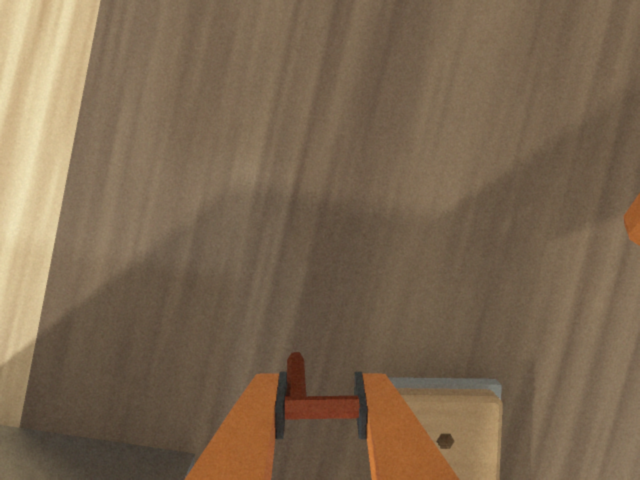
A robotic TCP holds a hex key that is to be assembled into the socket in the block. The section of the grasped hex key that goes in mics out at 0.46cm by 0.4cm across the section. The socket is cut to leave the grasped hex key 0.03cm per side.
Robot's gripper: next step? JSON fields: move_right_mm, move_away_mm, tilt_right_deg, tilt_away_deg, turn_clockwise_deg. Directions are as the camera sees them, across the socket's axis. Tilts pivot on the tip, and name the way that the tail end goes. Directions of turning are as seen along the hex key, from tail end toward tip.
{"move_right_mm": 33.9, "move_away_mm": 36.5, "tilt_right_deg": -2, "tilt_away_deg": 1, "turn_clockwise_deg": 1}
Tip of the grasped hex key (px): x=295, y=359
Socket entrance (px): x=445, y=441
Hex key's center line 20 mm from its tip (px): x=295, y=382
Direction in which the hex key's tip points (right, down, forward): [-0.04, -0.06, 1.00]
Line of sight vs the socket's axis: 28 deg
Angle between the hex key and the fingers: 13 deg
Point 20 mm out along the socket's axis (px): x=464, y=476
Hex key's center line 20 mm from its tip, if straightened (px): x=293, y=384
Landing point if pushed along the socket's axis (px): x=296, y=353
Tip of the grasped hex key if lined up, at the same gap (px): x=450, y=450
